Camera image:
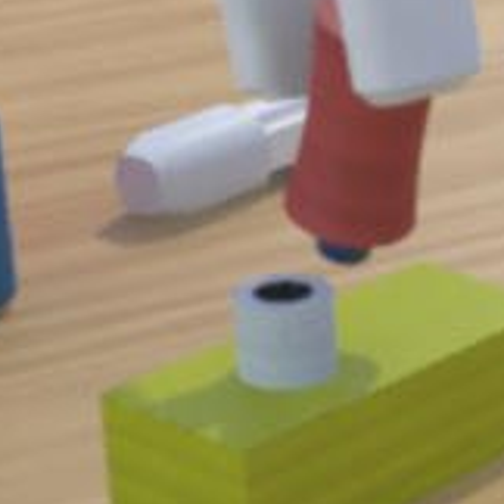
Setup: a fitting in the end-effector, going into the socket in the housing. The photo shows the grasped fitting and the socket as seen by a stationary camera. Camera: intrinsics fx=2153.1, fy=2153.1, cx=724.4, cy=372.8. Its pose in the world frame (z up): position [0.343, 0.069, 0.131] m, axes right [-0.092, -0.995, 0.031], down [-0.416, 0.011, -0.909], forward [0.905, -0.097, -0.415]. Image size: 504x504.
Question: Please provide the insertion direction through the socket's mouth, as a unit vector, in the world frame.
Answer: [0.00, 0.00, -1.00]
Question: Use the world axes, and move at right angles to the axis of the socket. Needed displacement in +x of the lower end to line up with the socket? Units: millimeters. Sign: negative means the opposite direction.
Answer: -10
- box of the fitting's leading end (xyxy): [315, 234, 370, 266]
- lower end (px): (343,250)
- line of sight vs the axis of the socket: 68°
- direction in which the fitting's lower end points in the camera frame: [-0.25, 0.78, 0.57]
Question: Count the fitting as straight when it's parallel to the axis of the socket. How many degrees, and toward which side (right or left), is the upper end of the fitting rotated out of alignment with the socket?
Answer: 10° to the right
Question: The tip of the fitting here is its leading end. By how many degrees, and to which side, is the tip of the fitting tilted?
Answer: 10° to the left
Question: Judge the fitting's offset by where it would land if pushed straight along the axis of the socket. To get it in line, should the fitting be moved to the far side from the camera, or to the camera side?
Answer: To the camera side, 10 mm.
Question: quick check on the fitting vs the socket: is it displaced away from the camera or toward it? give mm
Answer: away from the camera, 10 mm
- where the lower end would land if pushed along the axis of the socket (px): (343,258)
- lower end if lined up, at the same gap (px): (283,283)
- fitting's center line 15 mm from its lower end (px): (361,144)
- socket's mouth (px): (283,291)
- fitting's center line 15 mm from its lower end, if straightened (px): (337,130)
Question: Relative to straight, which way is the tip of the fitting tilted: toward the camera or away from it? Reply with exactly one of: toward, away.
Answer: away
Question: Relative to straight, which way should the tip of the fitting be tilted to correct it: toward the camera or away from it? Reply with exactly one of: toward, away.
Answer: toward
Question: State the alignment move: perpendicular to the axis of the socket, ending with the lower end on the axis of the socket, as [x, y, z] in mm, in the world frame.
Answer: [-10.4, 6.2, 0.0]
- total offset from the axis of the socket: 12 mm
